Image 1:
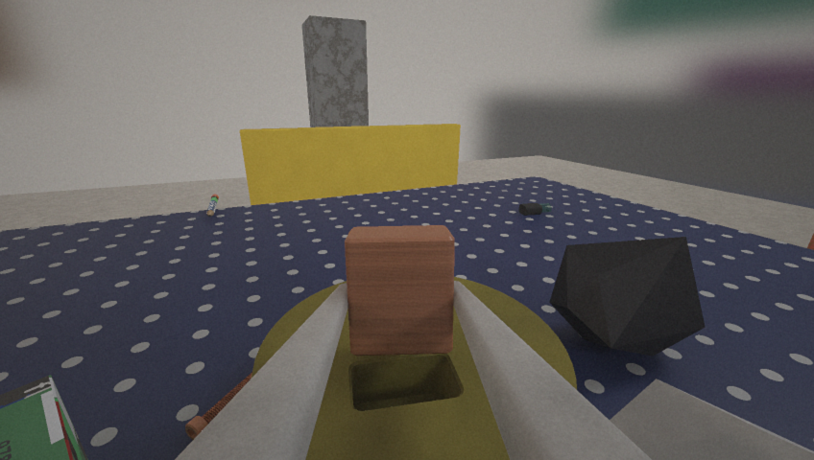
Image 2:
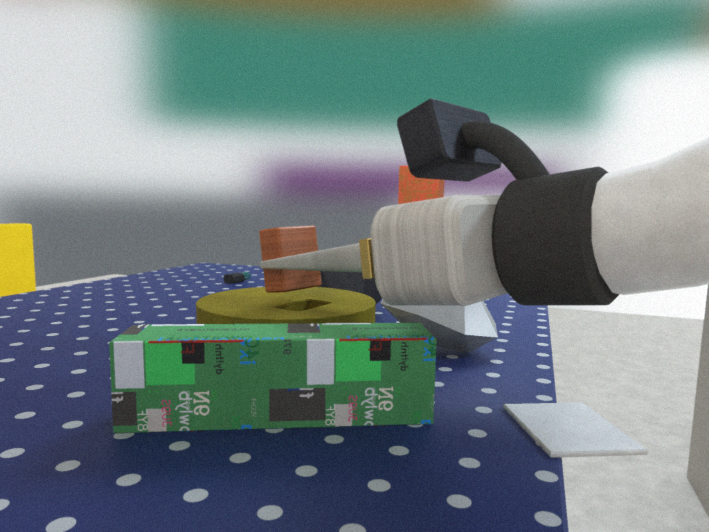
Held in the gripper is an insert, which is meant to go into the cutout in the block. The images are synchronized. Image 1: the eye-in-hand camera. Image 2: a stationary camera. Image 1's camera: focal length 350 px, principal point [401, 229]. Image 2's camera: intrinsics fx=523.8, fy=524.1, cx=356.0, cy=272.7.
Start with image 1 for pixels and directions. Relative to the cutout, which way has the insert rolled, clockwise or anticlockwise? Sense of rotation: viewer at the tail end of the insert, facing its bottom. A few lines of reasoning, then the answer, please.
Across its bottom, its midline runs from [355, 342] to [446, 339]
Matched to the cutout, that would run from [355, 346] to [444, 336]
So it's rolled about 9° clockwise
Final answer: Clockwise
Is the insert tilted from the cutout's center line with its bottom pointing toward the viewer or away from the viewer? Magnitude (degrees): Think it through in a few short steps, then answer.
If it were straight, the insert would be seen about 52° from end-on
It's seen about 60° from end-on
Its tail end leans 60 - 52 = 8° away from the viewer, so its bottom points toward the viewer
Final answer: 8° toward
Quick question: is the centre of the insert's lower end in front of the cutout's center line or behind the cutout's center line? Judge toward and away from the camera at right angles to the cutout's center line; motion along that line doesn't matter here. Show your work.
Image 1: bottom at [401, 341], cutout at [404, 378]
Image 2: bottom at [294, 289], cutout at [303, 304]
Let g be the gap along the axis, d the offset away from image 1's camera, and s the offset to the right in image 1
s ≈ -1.2 mm
In image 1 it looks 13.4 mm out along the axis: 0.72 g + 0.69 d = 13.4
In image 2 it looks 11.2 mm out along the axis: 0.98 g + 0.14 d + 0.13 s = 11.2
Solving: g = 10.4 mm, d = 8.6 mm
Final answer: Behind
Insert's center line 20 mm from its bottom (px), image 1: [400, 293]
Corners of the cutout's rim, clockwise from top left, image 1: [350, 363], [445, 351], [463, 394], [353, 410]
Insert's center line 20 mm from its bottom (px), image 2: [291, 261]
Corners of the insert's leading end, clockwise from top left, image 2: [266, 292], [303, 286], [321, 285], [284, 292]
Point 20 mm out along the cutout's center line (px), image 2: [303, 277]
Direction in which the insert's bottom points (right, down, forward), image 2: [0.10, 0.99, 0.05]
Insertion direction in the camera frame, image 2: [-0.02, 0.99, 0.13]
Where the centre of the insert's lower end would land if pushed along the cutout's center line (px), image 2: [294, 303]
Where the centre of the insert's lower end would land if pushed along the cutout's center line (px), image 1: [401, 362]
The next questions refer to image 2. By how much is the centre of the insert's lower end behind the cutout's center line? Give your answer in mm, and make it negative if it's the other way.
5.7
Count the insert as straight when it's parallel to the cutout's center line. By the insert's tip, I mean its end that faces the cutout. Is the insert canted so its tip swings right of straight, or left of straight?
Right
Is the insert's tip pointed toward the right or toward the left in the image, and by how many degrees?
Toward the right, 6°
